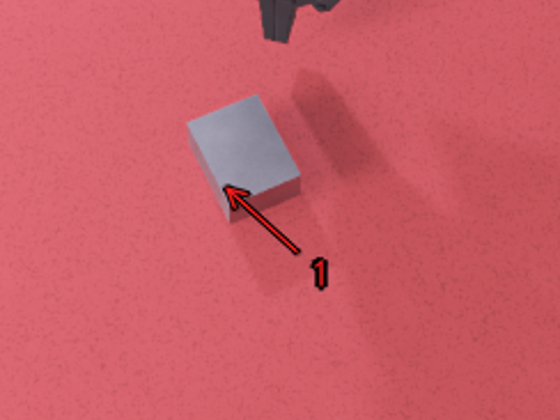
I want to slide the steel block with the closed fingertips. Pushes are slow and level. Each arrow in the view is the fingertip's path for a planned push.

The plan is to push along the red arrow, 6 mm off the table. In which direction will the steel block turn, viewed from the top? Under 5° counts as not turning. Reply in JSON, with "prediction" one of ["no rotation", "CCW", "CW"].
{"prediction": "CW"}
